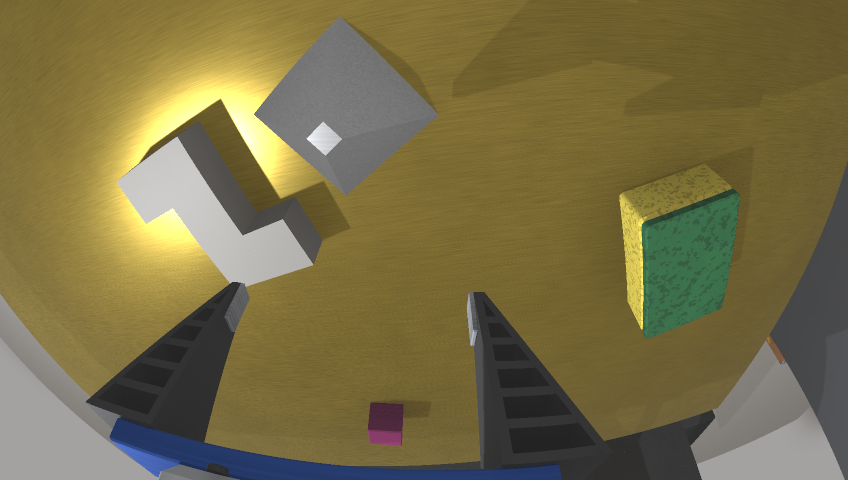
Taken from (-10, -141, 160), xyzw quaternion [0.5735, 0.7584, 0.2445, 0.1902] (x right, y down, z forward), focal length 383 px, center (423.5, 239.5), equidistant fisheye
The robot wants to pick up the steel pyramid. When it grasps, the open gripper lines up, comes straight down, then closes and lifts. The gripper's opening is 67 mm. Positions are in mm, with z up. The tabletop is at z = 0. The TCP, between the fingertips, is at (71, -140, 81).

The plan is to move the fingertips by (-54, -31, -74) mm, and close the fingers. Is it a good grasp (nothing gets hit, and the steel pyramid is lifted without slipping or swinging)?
No

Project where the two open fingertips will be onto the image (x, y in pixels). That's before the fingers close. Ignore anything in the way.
(255, 52) and (419, 44)

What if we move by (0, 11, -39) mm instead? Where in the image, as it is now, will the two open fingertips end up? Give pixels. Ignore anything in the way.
(310, 226) and (486, 231)

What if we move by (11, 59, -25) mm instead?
(423, 298) and (588, 298)

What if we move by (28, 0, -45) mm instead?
(284, 263) and (437, 268)

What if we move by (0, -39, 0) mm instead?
(144, 260) and (333, 271)

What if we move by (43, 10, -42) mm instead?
(303, 298) and (449, 304)

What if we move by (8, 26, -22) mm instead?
(338, 280) and (523, 284)

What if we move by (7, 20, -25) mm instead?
(322, 269) and (507, 274)
